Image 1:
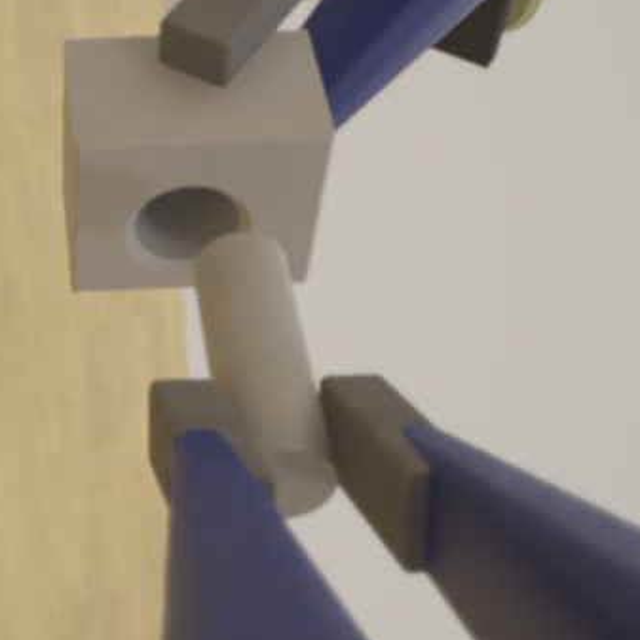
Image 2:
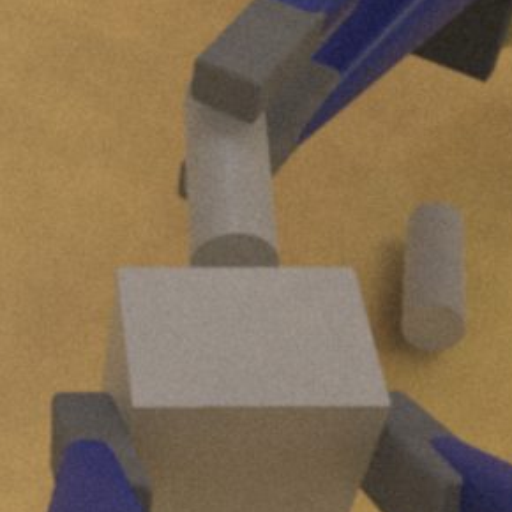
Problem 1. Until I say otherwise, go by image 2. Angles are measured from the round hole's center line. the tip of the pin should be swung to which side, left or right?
right
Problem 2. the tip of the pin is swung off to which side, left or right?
left
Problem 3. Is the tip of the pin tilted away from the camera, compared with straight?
No
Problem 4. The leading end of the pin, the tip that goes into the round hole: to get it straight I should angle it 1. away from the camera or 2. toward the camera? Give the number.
1
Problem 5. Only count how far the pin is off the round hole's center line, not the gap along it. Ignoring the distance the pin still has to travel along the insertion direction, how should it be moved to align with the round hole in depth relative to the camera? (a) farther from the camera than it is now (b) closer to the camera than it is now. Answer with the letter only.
a
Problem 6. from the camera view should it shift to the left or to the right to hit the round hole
to the left
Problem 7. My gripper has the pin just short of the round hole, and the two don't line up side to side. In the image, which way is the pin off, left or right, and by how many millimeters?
Right, 6.8 mm
